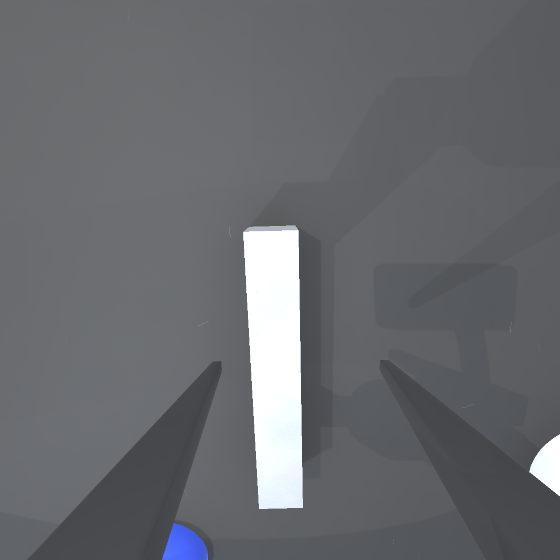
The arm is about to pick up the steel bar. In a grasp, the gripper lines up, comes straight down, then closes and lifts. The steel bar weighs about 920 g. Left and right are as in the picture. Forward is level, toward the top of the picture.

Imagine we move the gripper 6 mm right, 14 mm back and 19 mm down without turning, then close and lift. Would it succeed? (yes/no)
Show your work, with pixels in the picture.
Open fingertips: (240, 371) and (379, 370)
Their height above the table: 14 mm
Way in: clear.
The fingers overlap it by 16 mm from their tips.
Width at the pads: 24 mm
Once gripped, the pads press on it head-on.
Weight: about 920 g
Center of mass: (276, 370), 1 mm horizontally from the middle of where it's gripped
The pads can hold that.
Answer: yes

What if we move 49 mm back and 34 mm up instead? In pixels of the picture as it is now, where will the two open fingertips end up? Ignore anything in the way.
(212, 511) and (395, 510)

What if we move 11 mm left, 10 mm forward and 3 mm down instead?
(200, 344) and (357, 342)

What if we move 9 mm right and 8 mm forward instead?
(240, 351) and (400, 350)
